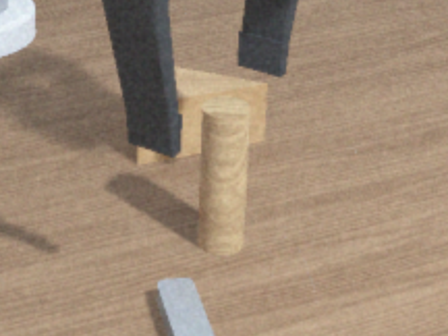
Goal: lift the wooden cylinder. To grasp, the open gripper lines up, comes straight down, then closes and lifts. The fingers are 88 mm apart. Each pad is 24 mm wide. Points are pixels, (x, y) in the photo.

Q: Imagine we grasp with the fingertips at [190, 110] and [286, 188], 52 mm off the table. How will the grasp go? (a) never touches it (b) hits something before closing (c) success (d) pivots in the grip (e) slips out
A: c
